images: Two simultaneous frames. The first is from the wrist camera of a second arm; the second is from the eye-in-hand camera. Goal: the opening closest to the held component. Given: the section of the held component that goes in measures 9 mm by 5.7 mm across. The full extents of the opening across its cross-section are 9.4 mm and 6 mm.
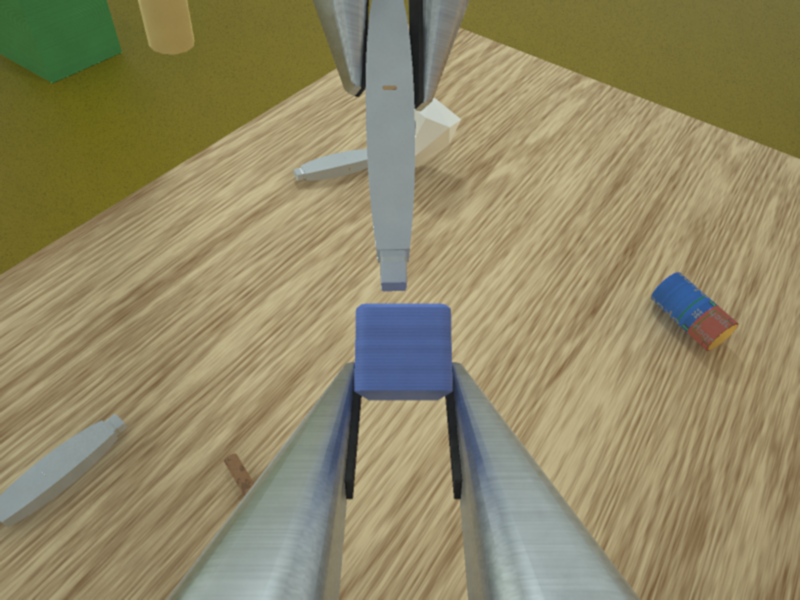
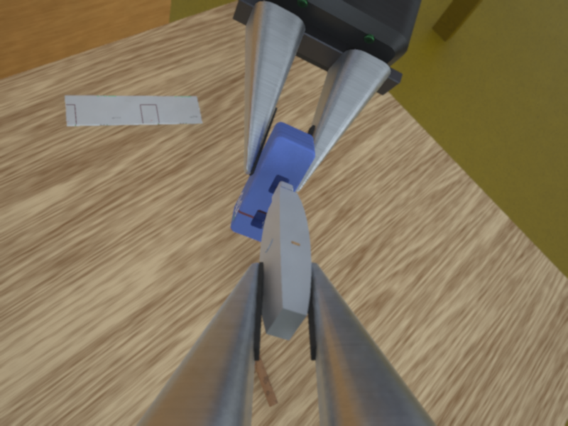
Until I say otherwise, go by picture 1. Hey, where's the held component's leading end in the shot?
(393, 286)
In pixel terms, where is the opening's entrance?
(397, 320)
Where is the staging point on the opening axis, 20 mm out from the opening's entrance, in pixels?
(397, 232)
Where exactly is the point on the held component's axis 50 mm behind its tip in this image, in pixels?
(389, 78)
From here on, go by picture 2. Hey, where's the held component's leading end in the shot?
(282, 191)
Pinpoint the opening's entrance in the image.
(278, 185)
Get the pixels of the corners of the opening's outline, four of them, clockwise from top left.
(276, 173), (290, 179), (280, 196), (267, 191)
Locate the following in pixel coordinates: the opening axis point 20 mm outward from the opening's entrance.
(277, 212)
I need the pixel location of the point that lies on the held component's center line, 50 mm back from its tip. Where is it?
(284, 278)
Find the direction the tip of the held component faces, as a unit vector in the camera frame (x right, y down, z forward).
[-0.02, -0.56, 0.83]
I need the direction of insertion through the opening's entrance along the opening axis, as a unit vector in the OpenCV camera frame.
[0.00, -0.55, 0.84]
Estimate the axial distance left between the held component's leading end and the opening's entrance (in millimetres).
7.1 mm
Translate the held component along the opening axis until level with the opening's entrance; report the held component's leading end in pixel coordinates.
(282, 182)
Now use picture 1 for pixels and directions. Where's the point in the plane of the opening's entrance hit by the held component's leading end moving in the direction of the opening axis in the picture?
(393, 319)
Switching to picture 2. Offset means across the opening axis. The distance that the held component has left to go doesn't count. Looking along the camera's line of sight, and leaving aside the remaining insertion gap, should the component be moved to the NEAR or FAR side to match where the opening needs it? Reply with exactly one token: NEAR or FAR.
FAR
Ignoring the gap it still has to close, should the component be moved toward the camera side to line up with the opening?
No
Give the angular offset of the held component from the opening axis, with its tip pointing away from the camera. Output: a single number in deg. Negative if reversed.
-1
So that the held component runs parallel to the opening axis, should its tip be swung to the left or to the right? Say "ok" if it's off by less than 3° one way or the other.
ok
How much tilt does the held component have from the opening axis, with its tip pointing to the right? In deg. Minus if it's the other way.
-1
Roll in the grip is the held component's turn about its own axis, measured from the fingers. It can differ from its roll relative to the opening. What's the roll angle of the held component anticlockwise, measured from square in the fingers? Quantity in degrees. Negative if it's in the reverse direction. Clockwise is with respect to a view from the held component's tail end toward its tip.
-25
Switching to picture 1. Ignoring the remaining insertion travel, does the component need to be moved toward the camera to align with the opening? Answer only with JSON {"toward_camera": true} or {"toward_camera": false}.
{"toward_camera": false}
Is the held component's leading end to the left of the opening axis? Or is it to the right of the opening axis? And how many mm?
left, 0.8 mm
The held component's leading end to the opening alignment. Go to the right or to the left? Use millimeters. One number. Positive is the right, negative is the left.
0.8
